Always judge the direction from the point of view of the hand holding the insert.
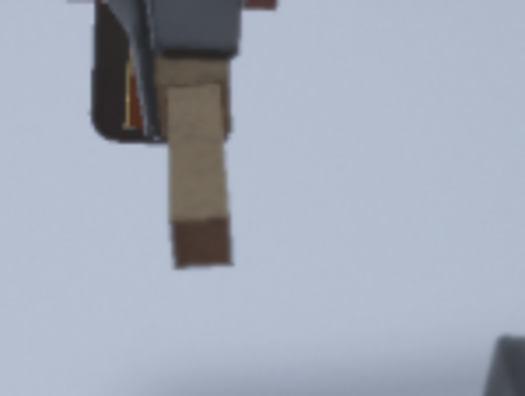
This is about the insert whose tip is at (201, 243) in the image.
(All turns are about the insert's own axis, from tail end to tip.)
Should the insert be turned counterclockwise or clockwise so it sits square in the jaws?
Counterclockwise

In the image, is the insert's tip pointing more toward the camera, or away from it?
Toward
